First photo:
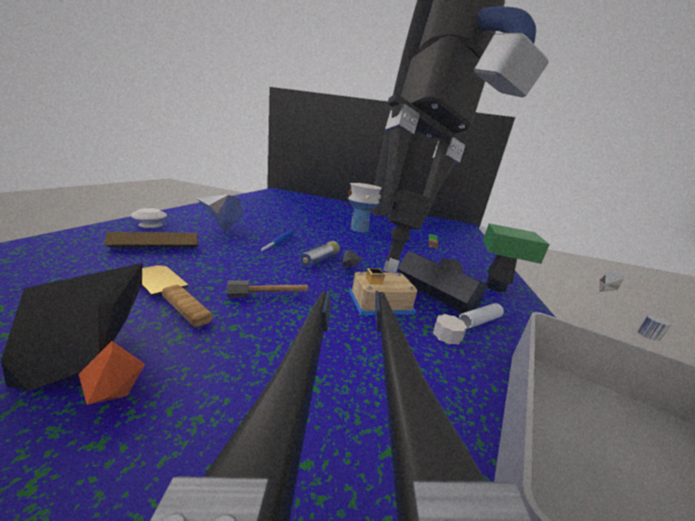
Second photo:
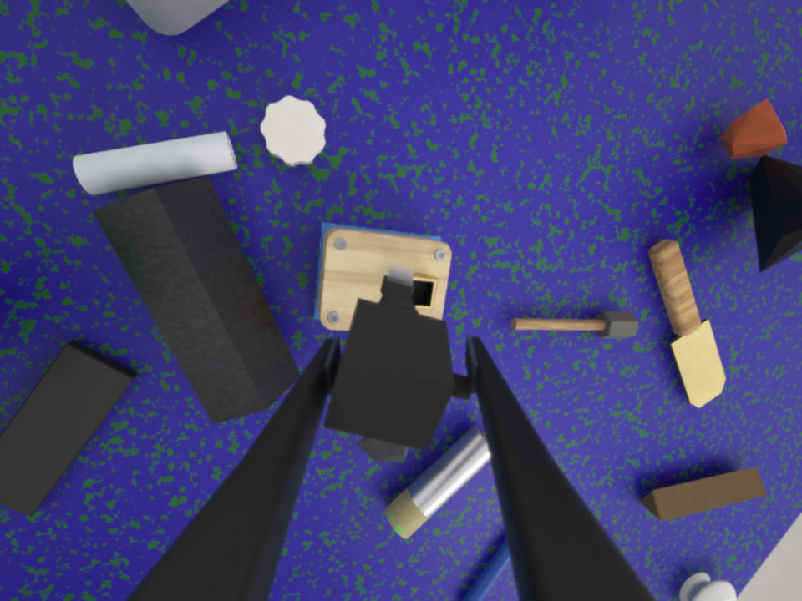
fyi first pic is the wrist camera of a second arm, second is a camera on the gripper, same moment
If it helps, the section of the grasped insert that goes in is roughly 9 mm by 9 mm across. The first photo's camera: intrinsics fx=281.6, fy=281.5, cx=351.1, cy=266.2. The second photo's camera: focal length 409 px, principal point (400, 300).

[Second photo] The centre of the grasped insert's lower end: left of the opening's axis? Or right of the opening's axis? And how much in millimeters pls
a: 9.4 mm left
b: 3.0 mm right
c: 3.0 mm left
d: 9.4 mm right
a

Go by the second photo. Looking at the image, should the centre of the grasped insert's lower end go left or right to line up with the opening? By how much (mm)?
right, 9.4 mm

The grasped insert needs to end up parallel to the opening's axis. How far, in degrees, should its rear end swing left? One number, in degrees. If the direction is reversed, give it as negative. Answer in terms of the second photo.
-15.3

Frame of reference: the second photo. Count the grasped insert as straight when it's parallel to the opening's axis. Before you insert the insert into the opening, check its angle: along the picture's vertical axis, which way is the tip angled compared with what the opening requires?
Up

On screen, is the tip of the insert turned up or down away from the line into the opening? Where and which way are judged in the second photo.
up

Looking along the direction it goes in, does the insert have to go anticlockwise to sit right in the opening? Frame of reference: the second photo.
Yes

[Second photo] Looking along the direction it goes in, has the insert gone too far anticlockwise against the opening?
No

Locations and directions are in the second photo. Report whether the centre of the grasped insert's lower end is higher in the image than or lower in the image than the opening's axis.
higher

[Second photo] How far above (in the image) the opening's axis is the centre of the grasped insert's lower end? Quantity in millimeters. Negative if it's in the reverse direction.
7.6

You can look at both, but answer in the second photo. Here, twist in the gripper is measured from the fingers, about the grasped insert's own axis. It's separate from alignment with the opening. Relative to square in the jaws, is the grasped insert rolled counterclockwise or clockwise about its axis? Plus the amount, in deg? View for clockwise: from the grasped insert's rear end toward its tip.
clockwise, 17.7°
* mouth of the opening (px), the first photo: (376, 271)
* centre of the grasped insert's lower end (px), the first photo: (389, 272)
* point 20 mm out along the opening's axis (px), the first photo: (379, 251)
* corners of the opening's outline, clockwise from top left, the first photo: (369, 268), (379, 268), (383, 273), (372, 273)
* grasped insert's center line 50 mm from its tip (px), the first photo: (405, 219)
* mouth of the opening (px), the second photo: (420, 293)
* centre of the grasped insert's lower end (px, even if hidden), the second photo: (398, 276)
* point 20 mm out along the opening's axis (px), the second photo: (436, 305)
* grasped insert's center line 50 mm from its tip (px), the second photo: (392, 349)
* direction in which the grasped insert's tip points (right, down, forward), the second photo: [0.03, -0.45, 0.89]
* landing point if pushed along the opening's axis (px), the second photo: (397, 275)
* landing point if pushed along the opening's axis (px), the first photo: (388, 274)
